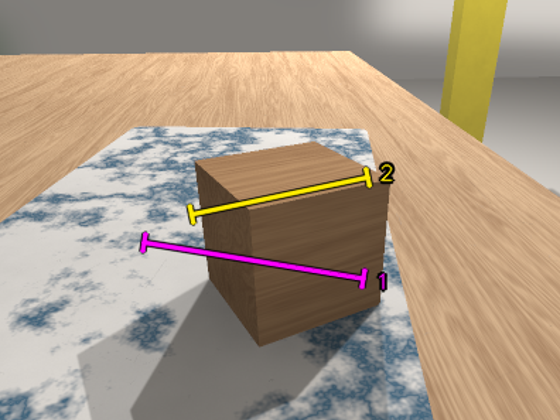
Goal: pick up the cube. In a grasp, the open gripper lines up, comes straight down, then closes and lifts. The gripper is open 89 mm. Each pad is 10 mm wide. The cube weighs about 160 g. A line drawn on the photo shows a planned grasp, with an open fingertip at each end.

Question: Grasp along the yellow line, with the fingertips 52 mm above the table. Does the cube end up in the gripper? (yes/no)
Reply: yes
